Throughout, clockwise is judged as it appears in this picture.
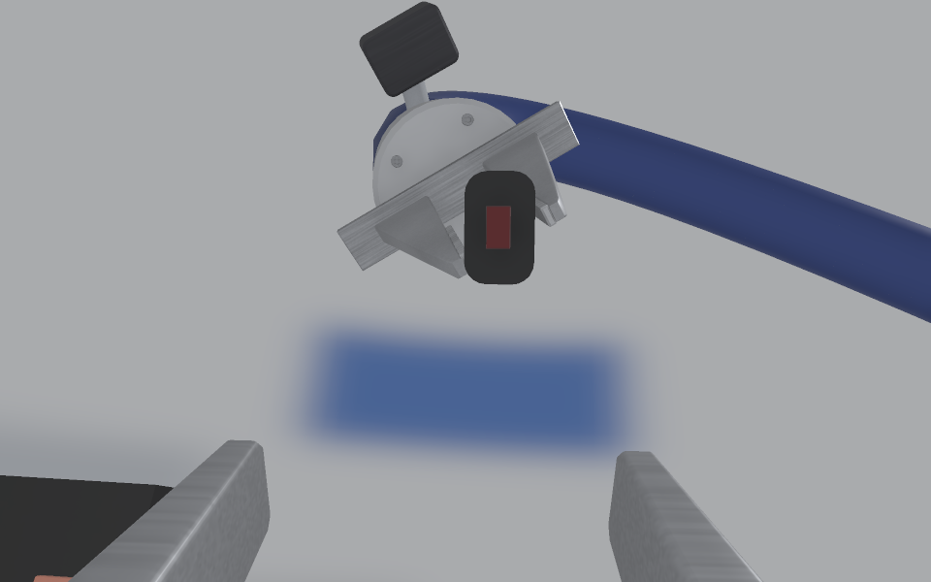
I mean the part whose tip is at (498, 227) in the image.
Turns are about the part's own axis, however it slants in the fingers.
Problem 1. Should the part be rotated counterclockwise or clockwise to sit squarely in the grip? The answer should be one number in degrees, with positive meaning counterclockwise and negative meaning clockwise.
31

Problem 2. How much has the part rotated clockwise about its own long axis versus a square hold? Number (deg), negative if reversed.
31
